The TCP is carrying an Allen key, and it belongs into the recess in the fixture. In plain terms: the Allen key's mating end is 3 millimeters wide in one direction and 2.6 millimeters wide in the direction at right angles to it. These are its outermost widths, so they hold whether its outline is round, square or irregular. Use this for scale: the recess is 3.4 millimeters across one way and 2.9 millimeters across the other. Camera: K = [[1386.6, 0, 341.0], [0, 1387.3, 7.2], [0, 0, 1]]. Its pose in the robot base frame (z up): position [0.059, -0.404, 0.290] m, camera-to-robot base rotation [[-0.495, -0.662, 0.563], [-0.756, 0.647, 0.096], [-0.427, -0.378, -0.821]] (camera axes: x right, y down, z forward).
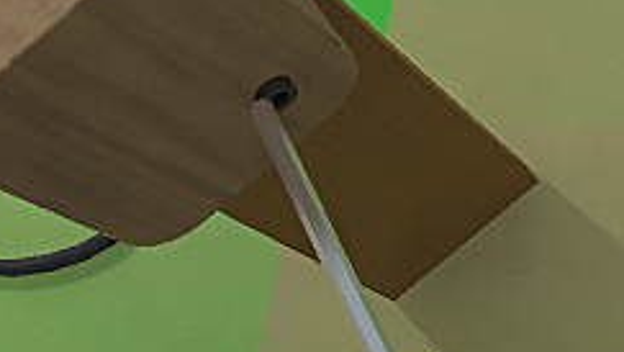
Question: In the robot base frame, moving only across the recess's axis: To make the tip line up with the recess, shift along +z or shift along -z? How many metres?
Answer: -z, 0.0055 m

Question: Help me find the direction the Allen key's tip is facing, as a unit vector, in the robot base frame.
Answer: [0.97, -0.04, -0.23]

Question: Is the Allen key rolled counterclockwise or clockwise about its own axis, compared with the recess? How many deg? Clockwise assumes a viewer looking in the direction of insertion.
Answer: Can't tell exactly from this view: probably between 4.0° counterclockwise and 54.0° counterclockwise. A closer look or another angle would help.

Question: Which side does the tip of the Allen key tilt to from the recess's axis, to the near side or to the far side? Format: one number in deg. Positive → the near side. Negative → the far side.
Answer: -12.5

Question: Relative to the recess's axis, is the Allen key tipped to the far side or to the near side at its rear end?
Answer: Near side

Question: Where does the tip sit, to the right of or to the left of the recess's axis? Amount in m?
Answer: Left, 0.0026 m

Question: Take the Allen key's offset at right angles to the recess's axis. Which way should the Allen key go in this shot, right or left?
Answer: It should go right.

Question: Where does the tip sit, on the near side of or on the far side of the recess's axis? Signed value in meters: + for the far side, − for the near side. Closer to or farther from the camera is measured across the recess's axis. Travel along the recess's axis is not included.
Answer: -0.0051

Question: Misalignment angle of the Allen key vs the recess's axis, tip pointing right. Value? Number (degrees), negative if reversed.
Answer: +5.3

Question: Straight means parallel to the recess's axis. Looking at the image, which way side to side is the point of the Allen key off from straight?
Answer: Right

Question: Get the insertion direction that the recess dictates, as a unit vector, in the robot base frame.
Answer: [1.00, 0.00, 0.00]

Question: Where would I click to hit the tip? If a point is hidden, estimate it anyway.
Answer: (260, 106)

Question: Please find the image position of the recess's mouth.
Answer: (279, 99)

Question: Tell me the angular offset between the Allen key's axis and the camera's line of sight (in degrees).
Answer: 45.0°

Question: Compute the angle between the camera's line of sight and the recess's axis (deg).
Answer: 57.4°

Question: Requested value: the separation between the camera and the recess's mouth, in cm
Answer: 19.0 cm

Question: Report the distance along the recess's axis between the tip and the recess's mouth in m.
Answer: 0.0025 m

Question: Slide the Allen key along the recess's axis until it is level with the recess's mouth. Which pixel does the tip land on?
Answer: (251, 93)

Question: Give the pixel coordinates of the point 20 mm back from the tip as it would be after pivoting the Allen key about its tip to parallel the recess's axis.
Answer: (334, 219)

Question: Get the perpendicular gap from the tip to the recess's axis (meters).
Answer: 0.0057 m
